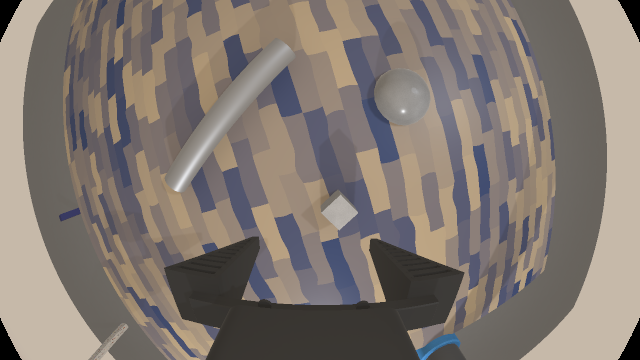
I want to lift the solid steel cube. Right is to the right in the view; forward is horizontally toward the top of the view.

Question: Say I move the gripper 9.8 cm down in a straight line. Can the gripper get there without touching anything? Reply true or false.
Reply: false
